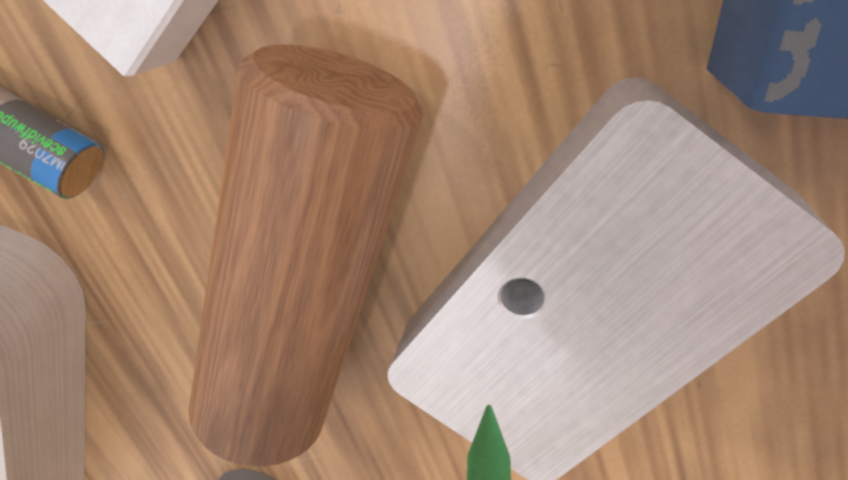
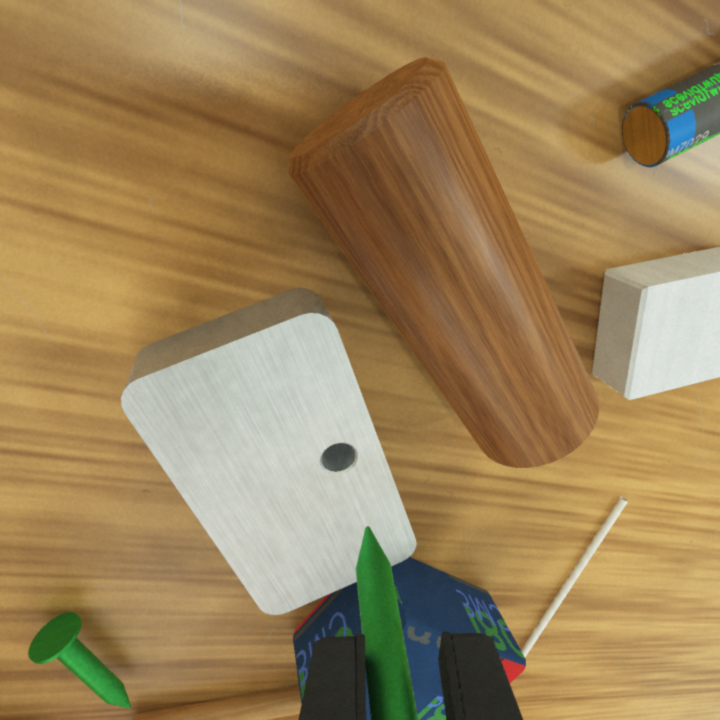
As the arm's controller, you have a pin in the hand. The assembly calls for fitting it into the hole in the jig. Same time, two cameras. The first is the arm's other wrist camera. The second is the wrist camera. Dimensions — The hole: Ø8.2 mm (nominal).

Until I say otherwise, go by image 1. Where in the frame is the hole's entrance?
(522, 298)

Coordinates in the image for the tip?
(489, 406)

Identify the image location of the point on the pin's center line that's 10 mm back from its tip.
(488, 465)

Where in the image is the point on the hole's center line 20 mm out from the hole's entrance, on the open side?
(514, 368)

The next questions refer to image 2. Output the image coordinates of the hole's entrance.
(339, 458)

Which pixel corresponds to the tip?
(367, 527)

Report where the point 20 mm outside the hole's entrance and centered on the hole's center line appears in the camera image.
(359, 520)

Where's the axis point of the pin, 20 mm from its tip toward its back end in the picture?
(382, 631)

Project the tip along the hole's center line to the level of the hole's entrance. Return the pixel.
(338, 444)

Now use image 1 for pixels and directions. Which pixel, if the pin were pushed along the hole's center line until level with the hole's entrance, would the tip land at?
(503, 308)

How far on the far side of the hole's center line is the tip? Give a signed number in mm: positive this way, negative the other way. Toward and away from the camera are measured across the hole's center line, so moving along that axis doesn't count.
2.8

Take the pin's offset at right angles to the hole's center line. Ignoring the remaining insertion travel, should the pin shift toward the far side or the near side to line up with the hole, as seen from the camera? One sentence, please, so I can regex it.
It should shift toward the near side.

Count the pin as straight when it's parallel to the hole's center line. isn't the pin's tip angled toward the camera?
yes

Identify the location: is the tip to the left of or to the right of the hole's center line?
left

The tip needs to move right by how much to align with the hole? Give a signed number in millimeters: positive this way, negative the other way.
3.1
